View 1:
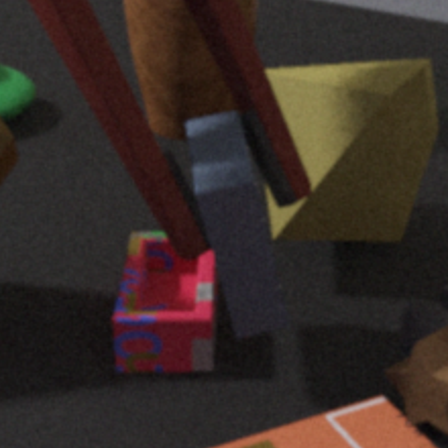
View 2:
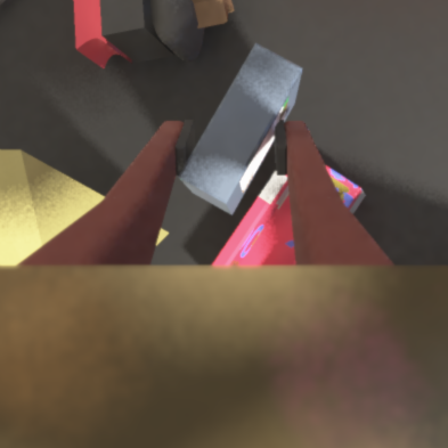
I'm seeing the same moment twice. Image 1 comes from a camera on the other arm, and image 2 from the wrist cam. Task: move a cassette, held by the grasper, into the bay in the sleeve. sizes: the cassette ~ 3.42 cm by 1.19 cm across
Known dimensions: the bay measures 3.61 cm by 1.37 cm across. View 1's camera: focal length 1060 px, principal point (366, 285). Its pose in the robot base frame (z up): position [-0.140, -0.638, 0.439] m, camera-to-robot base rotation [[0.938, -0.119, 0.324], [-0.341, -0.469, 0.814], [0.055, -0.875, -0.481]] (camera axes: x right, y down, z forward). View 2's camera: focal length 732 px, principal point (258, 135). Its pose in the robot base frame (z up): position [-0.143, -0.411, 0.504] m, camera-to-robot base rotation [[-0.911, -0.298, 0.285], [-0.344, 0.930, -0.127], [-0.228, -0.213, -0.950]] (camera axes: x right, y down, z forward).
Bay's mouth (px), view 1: (169, 272)
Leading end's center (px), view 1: (255, 291)
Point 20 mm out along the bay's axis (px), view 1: (166, 195)
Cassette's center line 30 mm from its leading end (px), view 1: (225, 178)
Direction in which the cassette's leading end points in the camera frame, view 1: [0.15, 0.81, 0.57]
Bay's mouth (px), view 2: (279, 235)
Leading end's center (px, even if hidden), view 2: (244, 148)
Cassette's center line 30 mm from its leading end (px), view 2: (241, 127)
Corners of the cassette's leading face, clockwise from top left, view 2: (257, 85), (291, 104), (231, 212), (195, 192)
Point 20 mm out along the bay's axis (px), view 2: (262, 228)
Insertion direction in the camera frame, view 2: [0.23, 0.21, 0.95]
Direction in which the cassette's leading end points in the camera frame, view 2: [0.00, 0.17, 0.99]
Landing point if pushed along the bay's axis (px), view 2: (246, 149)
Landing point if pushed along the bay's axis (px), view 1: (255, 300)
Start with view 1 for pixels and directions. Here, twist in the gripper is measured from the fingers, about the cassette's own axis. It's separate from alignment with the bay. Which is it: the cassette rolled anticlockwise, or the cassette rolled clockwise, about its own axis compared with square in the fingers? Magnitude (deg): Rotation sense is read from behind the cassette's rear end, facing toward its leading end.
Clockwise, 29 deg
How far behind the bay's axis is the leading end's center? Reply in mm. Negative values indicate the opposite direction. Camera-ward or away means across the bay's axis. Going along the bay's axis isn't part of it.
-14.6
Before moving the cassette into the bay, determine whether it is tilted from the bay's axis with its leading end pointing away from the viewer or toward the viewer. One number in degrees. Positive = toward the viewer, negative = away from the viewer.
-5
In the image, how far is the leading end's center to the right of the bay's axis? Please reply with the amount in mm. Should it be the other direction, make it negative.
20.0
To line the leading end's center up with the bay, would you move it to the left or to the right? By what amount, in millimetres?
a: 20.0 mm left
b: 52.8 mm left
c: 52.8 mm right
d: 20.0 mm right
a
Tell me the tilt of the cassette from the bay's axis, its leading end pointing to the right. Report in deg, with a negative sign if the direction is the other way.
13
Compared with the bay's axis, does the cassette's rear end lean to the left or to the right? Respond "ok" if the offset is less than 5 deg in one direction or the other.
Left
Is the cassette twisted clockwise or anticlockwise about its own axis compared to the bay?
Anticlockwise
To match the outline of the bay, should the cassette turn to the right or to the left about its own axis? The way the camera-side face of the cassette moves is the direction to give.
Left
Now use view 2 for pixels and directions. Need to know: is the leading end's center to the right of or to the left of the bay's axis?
Left
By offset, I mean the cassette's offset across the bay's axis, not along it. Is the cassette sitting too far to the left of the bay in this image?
Yes
